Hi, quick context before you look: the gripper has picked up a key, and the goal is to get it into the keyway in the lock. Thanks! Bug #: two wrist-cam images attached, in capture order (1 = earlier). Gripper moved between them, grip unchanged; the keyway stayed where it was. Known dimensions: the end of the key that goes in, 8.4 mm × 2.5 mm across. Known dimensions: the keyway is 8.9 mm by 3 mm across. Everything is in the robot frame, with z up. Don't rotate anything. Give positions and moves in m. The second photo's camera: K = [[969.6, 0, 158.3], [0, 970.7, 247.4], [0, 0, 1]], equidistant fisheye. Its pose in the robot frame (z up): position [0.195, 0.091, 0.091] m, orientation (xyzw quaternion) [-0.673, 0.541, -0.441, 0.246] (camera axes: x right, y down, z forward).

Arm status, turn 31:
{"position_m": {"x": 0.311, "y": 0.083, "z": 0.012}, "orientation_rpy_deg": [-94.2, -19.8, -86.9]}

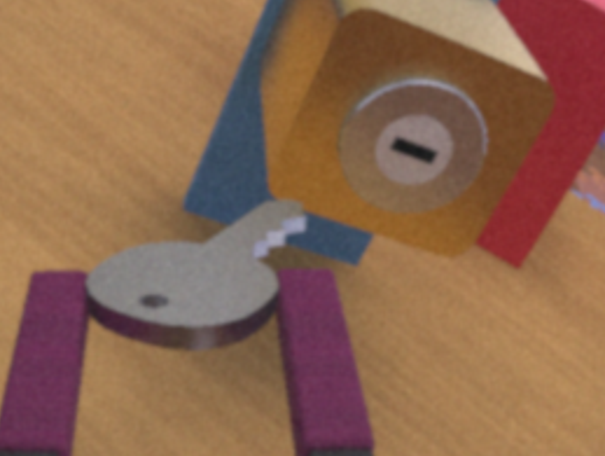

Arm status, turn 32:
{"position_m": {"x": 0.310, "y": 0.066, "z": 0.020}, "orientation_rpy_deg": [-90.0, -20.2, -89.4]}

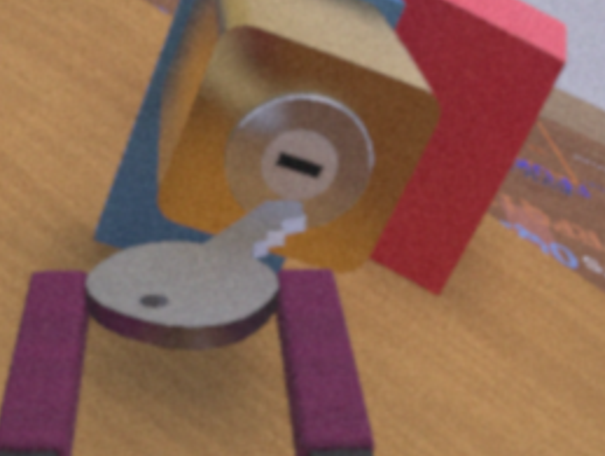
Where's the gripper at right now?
{"x": 0.310, "y": 0.066, "z": 0.020}

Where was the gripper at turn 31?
{"x": 0.311, "y": 0.083, "z": 0.012}

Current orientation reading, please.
[-90.0, -20.2, -89.4]
